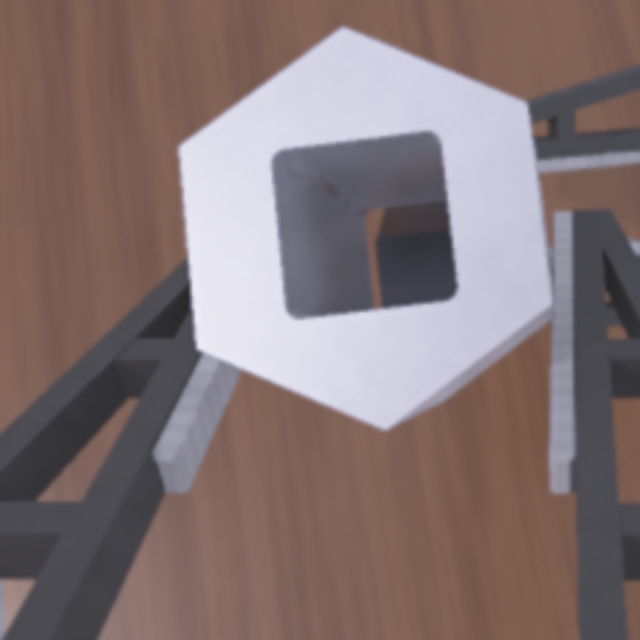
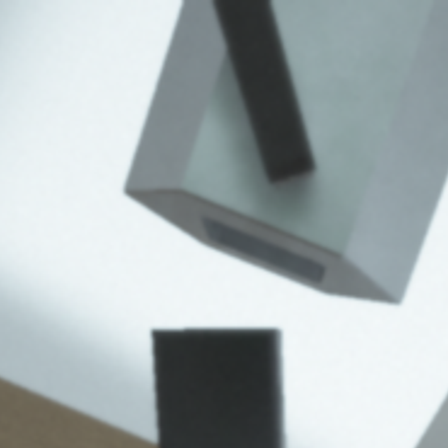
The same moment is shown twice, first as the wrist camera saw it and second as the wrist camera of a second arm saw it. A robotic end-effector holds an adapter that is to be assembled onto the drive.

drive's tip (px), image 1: (433, 283)
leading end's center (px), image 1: (428, 261)
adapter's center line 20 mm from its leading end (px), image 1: (398, 244)
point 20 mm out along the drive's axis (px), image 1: (429, 343)
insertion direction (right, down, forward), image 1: [-0.10, -0.26, 0.96]
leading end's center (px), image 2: (264, 251)
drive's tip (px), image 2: (220, 328)
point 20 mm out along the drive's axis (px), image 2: (210, 122)
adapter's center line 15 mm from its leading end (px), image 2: (313, 108)
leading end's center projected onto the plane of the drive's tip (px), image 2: (267, 328)
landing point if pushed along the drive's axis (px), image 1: (430, 243)
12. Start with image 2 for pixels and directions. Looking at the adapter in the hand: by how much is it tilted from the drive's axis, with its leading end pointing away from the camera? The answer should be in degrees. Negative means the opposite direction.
-3
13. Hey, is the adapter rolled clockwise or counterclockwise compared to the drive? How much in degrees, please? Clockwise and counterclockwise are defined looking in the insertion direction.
3 degrees counterclockwise
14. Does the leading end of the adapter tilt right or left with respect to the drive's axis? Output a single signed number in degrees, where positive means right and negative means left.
-22
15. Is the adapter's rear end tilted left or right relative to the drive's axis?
right
